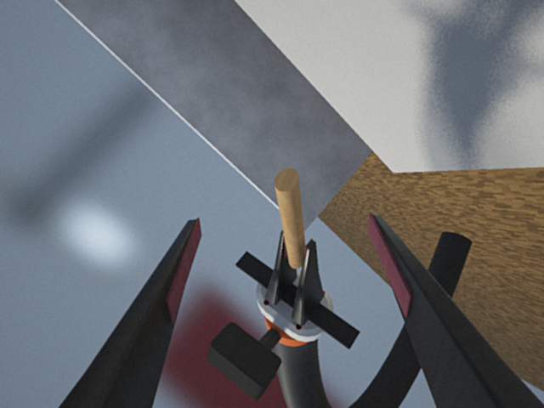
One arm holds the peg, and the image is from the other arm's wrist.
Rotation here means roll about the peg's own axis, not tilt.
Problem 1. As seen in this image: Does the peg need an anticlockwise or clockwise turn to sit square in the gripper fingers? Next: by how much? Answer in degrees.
18° clockwise
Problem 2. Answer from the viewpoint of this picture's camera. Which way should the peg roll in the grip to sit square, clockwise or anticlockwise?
clockwise
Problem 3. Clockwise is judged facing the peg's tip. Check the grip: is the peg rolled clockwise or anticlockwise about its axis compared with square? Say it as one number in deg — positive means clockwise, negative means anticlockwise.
-18
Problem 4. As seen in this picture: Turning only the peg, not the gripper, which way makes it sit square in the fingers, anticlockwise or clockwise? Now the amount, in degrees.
18° clockwise
